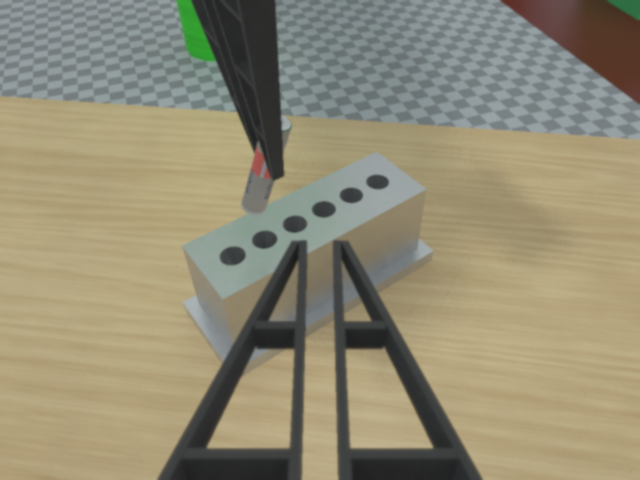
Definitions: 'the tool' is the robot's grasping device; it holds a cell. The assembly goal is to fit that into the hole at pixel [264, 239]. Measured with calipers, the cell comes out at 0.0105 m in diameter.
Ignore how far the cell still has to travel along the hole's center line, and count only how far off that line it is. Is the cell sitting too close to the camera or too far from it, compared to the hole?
Too close

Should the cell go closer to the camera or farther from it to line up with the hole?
Farther

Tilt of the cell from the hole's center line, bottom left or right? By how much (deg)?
18° left

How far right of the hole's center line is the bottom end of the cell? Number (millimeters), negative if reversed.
-2.9
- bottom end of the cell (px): (253, 207)
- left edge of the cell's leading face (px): (241, 206)
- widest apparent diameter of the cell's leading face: 24 px
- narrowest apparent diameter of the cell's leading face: 16 px
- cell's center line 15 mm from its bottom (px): (261, 180)
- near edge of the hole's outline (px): (266, 248)
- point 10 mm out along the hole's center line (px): (262, 223)
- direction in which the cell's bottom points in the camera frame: [-0.29, 0.67, 0.69]
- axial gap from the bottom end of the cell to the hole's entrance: 26.1 mm
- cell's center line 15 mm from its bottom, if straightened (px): (249, 179)
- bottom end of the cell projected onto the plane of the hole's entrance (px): (259, 249)
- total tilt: 18°
